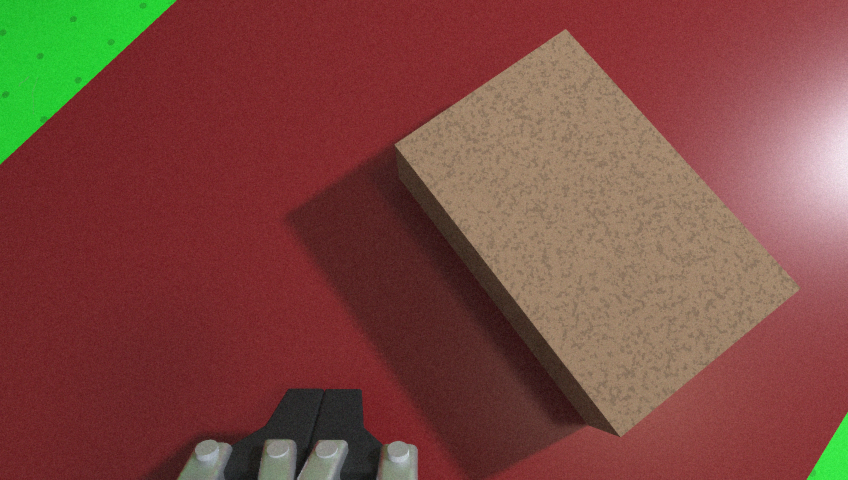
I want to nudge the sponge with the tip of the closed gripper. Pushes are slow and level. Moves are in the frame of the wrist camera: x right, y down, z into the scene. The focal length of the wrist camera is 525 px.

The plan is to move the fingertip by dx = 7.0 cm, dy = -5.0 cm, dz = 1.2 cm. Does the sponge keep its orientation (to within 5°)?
Yes.
